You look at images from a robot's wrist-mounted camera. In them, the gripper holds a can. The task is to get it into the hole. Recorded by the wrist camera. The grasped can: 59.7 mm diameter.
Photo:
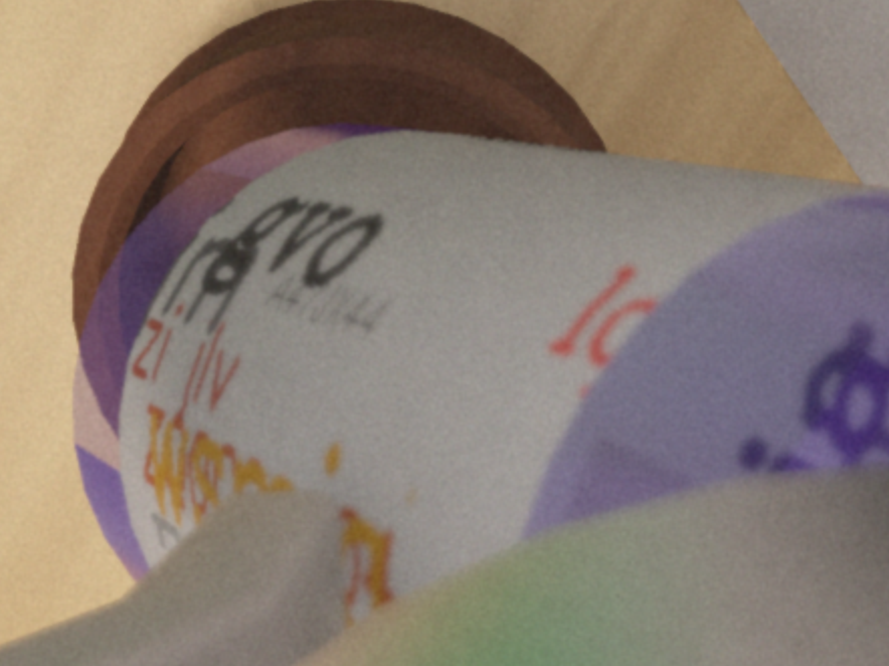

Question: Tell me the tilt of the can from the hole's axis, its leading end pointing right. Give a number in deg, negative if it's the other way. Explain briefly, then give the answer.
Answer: Leading end at [353, 400]
50 mm back along its center line: [590, 497]
If it were straight, that would be at [320, 580]
The difference has a component of 252.8 px right
At about 11.88 px/mm, that's 252.8 / 11.88 = 21.3 mm
Its back end leans asin(21.3 / 50) = 25° that way, so its leading end points left
Answer: -25
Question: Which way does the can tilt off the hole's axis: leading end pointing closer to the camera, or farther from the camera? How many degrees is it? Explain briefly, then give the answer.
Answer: Leading end at [353, 400]
50 mm back along its center line: [590, 497]
If it were straight, that would be at [320, 580]
The difference has a component of 101.6 px closer to the camera
At about 10.8 px/mm, that's 101.6 / 10.8 = 9.4 mm
Its back end leans asin(9.4 / 50) = 11° that way, so its leading end points farther from the camera
Answer: Farther, 11°
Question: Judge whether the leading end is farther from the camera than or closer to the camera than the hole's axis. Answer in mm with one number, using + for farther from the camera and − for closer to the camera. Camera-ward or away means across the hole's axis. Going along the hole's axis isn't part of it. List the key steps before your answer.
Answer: Leading end at [353, 400], hole at [368, 320]
Gap along the axis ≈ 34.9 mm
Pushed straight in, it lands at [368, 318]
Its miss has a component of 2.2 px closer to the camera
Scale that way ≈ 7.49 px/mm
Offset = 2.2 / 7.49 = 0.3 mm
Answer: -0.3
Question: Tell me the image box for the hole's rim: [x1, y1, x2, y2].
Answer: [115, 81, 602, 537]
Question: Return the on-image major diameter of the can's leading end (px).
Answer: 506 px
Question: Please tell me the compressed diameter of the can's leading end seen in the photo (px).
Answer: 475 px
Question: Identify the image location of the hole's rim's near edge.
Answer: [410, 87]
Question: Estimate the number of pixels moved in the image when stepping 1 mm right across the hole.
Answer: 8.1
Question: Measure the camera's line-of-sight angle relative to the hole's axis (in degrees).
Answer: 15°
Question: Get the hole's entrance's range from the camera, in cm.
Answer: 22.9 cm
